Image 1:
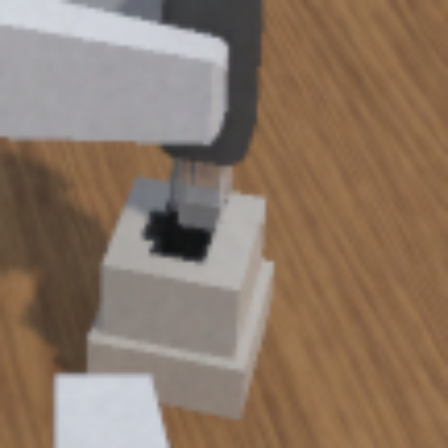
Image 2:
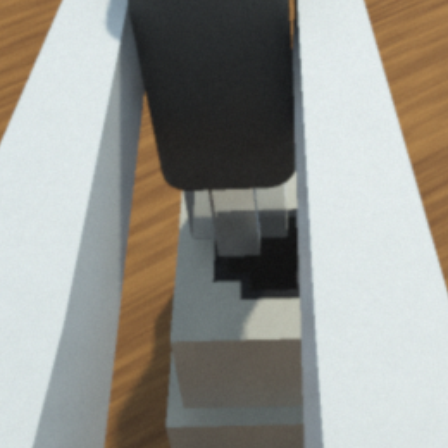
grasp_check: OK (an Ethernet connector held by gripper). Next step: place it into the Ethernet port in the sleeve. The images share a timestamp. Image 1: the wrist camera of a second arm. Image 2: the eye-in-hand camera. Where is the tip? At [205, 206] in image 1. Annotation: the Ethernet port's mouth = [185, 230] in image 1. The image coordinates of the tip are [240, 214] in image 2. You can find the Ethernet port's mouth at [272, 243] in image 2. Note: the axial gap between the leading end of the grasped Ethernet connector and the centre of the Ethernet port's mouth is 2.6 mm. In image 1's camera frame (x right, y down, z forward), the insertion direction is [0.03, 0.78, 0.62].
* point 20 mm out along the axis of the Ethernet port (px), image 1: [189, 137]
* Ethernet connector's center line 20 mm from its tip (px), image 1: [209, 110]
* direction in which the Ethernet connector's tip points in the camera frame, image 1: [0.03, 0.79, 0.61]
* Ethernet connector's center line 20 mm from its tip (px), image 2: [227, 110]
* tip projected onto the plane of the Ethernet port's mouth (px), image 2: [241, 226]
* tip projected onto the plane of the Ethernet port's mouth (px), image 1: [205, 218]
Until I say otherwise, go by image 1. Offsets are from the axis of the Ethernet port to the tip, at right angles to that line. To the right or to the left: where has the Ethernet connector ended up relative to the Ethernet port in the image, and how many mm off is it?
To the right, 3 mm
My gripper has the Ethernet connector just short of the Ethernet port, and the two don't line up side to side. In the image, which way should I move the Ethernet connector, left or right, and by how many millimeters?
Left, 3 mm
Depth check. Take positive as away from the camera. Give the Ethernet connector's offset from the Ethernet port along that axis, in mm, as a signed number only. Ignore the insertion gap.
+3
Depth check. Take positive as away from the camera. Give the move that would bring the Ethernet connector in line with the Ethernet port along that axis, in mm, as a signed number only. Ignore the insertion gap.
-3
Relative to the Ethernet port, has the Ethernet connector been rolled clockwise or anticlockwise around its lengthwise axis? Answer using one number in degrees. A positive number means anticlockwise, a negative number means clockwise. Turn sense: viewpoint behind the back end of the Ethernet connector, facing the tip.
0.0
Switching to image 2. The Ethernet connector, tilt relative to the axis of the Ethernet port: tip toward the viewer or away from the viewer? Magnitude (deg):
0.6° away
